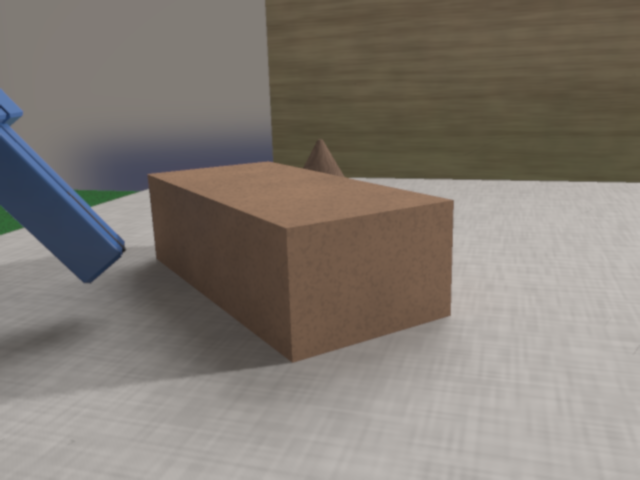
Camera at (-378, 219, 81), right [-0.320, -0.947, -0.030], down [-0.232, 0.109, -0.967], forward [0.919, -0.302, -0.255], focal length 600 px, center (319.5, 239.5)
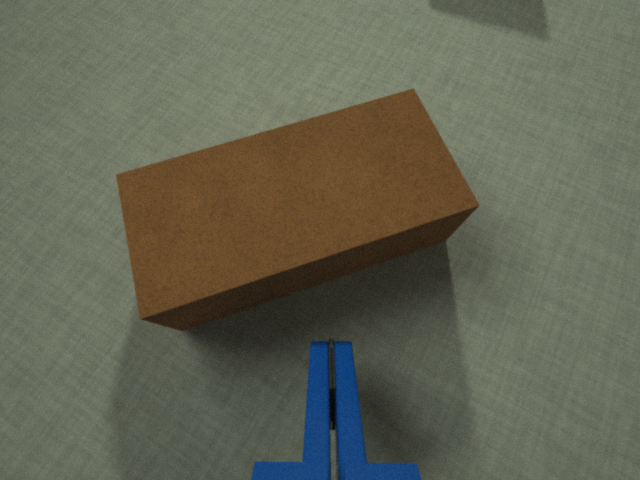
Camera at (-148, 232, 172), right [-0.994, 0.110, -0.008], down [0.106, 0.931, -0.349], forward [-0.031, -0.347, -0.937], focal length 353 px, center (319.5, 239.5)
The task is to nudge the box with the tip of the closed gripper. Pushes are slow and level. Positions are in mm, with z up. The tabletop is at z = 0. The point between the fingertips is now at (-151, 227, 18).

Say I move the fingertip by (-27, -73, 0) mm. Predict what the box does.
It slides, and turns counterclockwise by about 30° (seen from above).

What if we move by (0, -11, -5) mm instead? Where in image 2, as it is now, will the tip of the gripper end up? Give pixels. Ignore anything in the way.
(327, 330)

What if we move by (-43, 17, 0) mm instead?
(442, 388)
